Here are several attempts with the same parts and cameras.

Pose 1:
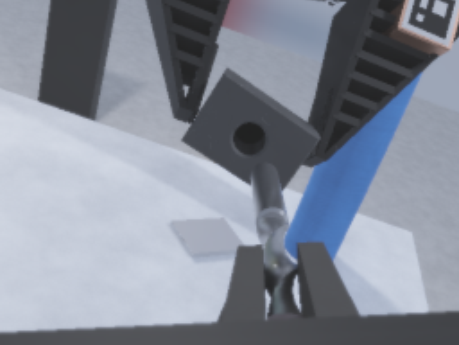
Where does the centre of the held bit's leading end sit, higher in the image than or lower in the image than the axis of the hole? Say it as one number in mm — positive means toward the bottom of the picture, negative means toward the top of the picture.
7.3
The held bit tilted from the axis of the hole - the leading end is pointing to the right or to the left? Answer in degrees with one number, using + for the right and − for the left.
-3
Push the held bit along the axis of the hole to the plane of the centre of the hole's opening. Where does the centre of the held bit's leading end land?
(263, 165)
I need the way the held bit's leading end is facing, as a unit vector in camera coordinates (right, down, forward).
[-0.02, -0.45, 0.89]

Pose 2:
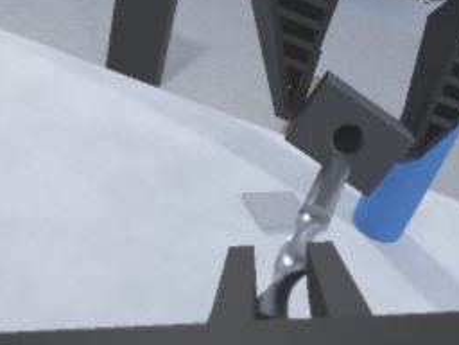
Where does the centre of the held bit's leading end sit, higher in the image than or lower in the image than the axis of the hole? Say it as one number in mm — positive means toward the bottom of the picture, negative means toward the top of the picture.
0.7
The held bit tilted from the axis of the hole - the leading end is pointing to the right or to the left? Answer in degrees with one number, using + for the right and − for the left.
10
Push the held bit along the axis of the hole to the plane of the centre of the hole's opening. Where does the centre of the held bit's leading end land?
(334, 141)
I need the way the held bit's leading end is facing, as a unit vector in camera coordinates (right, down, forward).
[0.30, -0.48, 0.83]

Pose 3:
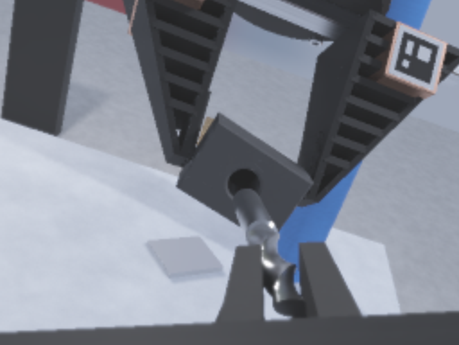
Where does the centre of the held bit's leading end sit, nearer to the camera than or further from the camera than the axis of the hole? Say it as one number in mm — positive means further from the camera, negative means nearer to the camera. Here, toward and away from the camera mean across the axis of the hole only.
2.3
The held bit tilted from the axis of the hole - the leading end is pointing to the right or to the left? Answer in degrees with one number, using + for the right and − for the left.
-4
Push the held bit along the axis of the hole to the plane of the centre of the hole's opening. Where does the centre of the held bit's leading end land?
(244, 193)
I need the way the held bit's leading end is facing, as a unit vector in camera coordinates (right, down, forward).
[-0.11, -0.32, 0.94]

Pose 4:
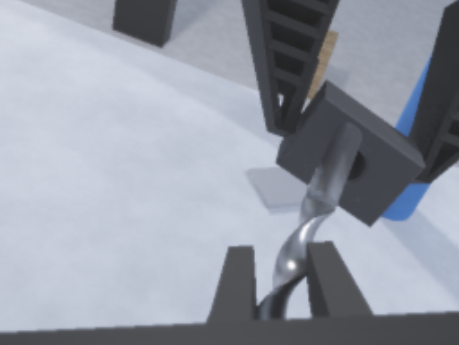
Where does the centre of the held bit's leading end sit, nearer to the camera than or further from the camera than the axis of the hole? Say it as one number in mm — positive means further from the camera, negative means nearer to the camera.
-9.4
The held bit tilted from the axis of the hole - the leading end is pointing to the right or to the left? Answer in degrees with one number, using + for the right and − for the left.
13
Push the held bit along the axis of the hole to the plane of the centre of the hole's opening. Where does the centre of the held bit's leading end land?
(347, 129)
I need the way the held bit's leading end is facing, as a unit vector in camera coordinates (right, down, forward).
[0.34, -0.63, 0.70]

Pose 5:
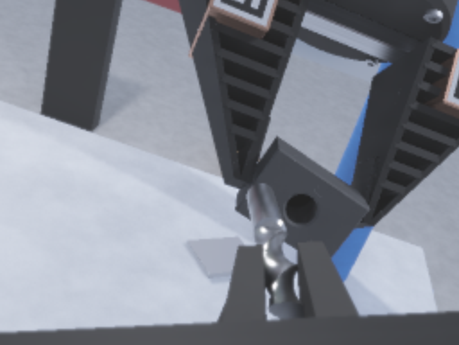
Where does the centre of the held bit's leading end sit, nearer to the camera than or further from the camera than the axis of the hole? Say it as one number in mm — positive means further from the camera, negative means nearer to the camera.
-8.6
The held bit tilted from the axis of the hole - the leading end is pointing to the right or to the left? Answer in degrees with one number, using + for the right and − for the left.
-4
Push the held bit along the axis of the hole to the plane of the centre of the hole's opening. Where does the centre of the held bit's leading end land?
(260, 186)
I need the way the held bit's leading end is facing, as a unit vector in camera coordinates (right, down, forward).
[-0.04, -0.34, 0.94]

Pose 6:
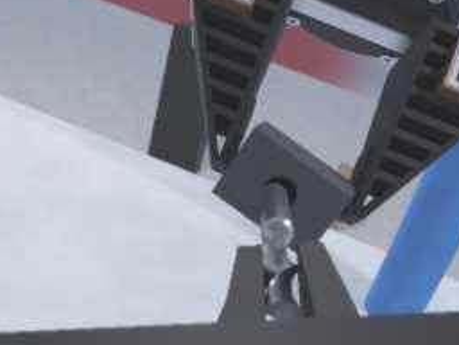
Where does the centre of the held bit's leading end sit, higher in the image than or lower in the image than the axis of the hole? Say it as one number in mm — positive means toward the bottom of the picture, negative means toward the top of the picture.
0.3
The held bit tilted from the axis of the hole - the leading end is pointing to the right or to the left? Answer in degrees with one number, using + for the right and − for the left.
-10
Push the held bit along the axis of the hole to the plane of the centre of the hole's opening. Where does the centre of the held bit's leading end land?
(273, 194)
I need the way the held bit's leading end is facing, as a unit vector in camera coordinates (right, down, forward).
[0.03, -0.35, 0.94]

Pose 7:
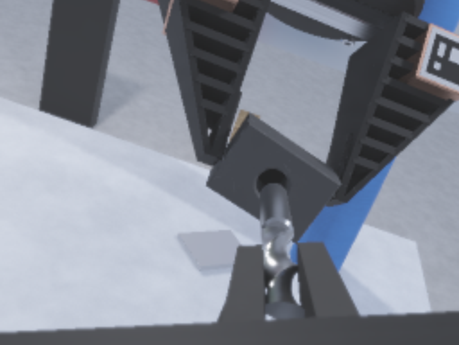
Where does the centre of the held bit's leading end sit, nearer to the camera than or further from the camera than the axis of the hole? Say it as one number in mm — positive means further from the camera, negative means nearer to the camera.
0.0
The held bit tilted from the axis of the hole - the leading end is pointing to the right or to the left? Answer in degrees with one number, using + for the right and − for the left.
0
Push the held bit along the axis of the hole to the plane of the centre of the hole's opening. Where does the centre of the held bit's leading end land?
(272, 185)
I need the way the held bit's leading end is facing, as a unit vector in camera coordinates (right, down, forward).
[0.03, -0.35, 0.94]

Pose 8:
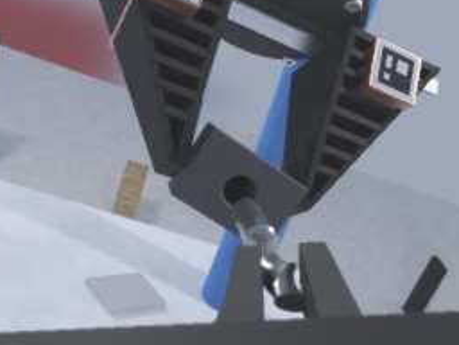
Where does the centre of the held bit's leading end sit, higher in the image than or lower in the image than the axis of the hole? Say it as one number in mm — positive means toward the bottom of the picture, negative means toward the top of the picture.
3.8
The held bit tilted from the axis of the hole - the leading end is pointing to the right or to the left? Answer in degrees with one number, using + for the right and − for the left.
3
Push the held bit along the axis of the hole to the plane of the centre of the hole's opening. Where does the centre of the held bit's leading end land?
(240, 205)
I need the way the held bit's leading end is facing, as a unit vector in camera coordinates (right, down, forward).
[-0.11, -0.27, 0.96]
